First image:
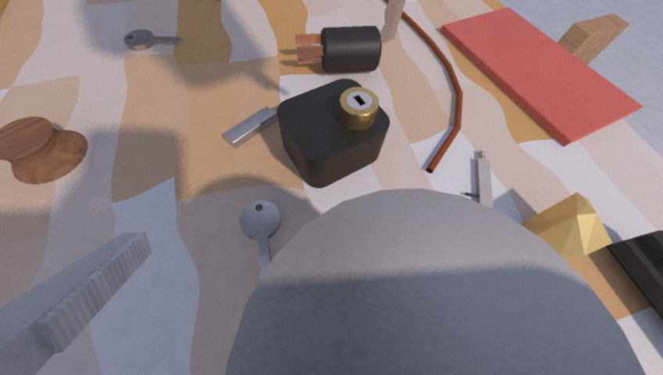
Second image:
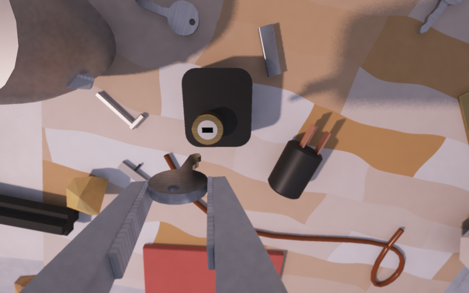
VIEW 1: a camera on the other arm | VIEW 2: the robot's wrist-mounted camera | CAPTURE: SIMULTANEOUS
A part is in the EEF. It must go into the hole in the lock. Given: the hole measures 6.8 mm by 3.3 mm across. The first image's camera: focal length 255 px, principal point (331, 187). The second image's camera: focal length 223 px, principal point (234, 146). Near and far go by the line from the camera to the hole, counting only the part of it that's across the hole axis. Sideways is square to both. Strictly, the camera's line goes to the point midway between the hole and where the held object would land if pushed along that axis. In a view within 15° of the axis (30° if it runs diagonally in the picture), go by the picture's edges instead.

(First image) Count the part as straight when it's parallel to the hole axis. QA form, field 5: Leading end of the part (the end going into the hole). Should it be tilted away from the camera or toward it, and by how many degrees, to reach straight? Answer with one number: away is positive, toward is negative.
-5°
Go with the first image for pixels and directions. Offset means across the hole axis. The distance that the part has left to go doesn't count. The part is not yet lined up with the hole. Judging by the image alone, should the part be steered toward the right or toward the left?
Toward the left
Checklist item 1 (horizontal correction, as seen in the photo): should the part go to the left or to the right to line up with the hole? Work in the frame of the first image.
Left
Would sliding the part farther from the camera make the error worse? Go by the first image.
Yes
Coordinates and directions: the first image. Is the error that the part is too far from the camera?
Yes
